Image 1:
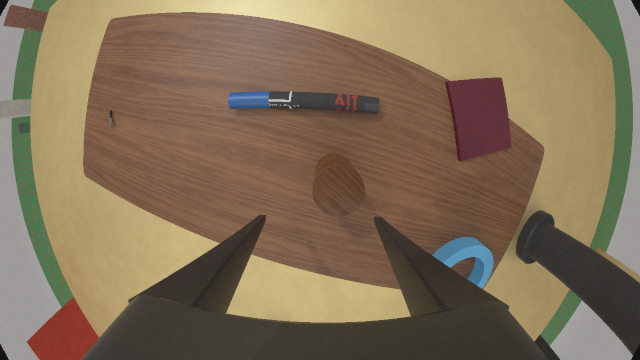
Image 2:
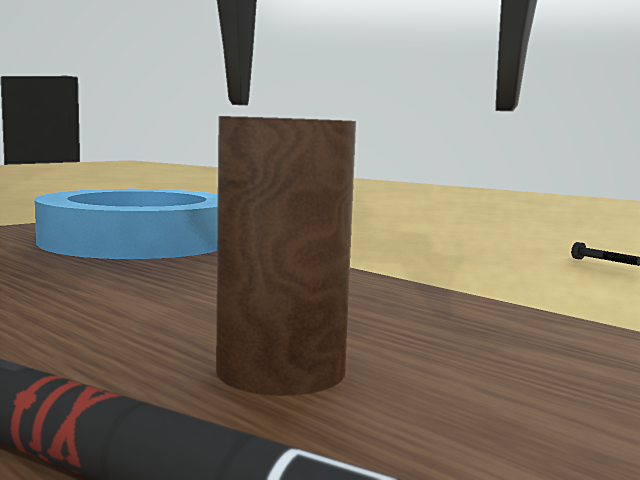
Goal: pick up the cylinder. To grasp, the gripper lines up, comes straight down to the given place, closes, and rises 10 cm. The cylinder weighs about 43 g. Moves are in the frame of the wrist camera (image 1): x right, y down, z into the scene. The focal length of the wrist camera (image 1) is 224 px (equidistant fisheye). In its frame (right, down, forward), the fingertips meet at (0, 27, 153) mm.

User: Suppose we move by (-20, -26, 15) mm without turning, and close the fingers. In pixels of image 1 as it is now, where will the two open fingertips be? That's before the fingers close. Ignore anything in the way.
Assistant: (246, 180) and (344, 182)

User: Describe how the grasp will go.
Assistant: A finger hits the cylinder on the way in.

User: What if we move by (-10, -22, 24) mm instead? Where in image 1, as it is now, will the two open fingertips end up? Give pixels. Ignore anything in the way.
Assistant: (260, 184) and (354, 186)

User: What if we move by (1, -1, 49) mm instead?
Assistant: (280, 207) and (363, 208)
